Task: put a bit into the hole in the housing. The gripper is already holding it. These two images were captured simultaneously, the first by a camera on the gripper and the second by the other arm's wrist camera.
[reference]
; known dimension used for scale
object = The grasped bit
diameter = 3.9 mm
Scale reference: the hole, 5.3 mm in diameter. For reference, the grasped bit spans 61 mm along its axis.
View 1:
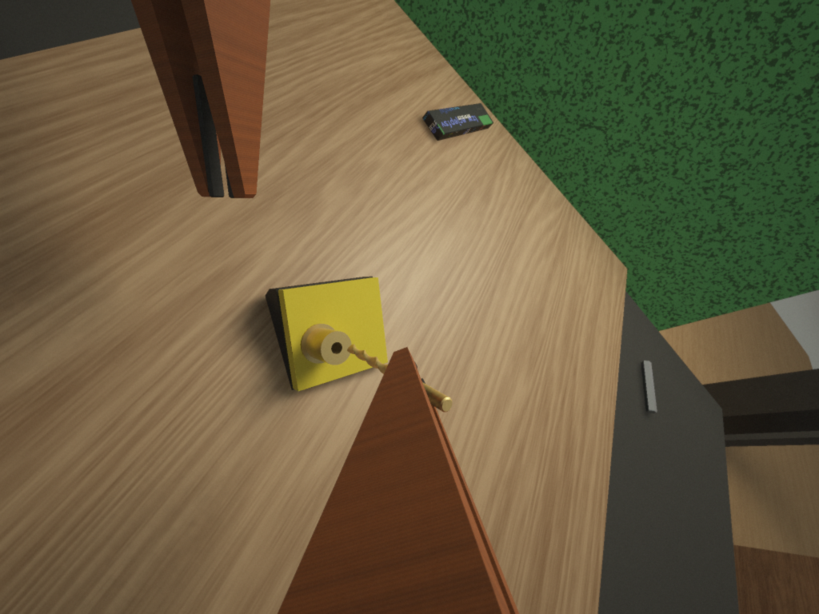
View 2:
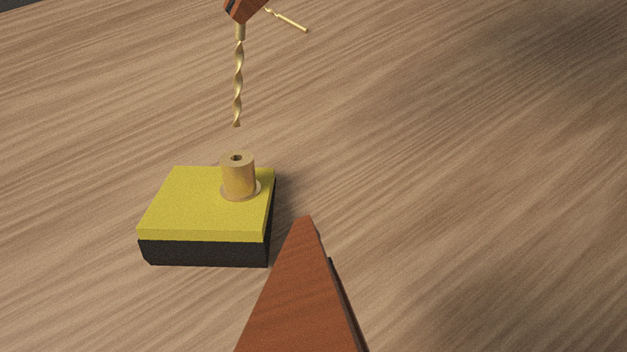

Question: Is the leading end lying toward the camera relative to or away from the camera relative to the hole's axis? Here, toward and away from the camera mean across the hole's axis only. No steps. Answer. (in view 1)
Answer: toward
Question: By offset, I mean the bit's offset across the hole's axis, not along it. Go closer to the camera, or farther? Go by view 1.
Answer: Farther.
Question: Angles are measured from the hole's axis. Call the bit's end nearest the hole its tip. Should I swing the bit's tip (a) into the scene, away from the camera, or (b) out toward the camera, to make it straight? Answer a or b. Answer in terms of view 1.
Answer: b
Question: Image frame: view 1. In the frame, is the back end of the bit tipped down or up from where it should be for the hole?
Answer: down
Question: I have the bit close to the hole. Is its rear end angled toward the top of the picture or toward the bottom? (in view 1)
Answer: Bottom
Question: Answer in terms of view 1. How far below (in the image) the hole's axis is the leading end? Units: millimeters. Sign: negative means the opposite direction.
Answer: -1.7
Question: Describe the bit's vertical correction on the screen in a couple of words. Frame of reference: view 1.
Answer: Move it down
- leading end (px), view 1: (350, 347)
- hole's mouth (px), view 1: (336, 348)
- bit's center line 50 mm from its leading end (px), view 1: (422, 390)
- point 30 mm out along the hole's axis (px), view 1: (374, 358)
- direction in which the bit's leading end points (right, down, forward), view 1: [-0.53, -0.13, 0.84]
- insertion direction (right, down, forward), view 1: [-0.63, -0.04, 0.78]
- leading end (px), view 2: (236, 126)
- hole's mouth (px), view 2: (236, 157)
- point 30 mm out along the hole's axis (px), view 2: (228, 92)
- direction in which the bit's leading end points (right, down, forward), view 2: [-0.14, 0.86, 0.49]
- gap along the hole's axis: 16.6 mm
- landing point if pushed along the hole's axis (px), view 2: (240, 161)
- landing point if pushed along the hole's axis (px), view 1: (331, 342)
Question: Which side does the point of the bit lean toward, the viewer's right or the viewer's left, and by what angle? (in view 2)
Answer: The viewer's left, 8°
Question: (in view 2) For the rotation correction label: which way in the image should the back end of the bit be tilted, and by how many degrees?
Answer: Left, 8°
